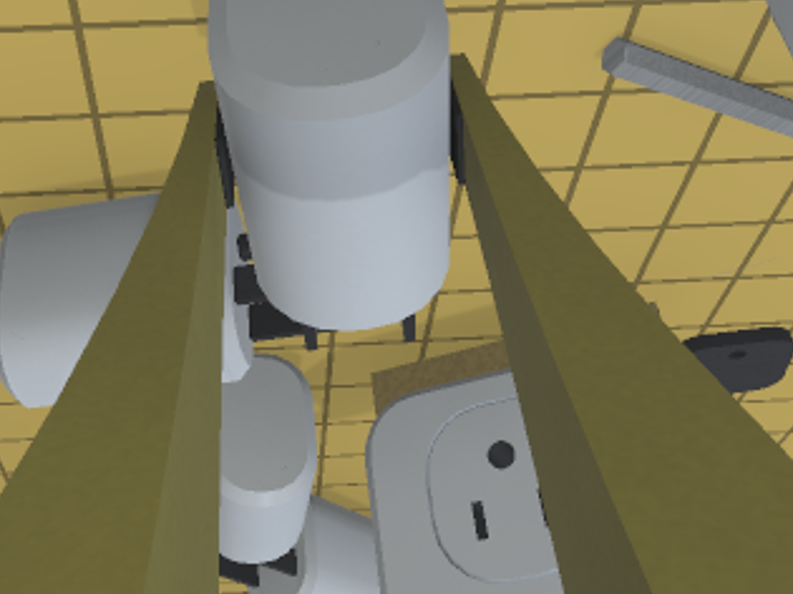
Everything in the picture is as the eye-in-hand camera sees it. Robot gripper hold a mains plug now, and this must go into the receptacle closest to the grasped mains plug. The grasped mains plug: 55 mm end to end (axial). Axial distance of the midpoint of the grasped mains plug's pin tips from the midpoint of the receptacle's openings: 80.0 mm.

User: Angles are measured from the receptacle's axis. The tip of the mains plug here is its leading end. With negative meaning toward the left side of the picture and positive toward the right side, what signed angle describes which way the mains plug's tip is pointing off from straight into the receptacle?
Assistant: -18°
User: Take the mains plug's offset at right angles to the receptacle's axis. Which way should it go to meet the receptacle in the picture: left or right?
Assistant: Left
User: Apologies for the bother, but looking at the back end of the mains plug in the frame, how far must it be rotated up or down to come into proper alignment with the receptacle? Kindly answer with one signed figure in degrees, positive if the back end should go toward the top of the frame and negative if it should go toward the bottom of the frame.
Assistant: -6°
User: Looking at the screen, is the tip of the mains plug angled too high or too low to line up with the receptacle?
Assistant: Too low
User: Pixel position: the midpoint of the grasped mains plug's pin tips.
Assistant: x=355, y=294
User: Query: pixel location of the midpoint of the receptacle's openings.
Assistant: x=507, y=485
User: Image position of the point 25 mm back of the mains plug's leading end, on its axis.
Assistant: x=342, y=175
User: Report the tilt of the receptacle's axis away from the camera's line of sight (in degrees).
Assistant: 22°
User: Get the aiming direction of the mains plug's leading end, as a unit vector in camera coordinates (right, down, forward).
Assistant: [0.12, 0.71, 0.70]
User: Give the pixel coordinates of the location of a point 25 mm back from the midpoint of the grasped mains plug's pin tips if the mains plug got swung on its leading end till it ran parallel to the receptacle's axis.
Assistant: x=278, y=202
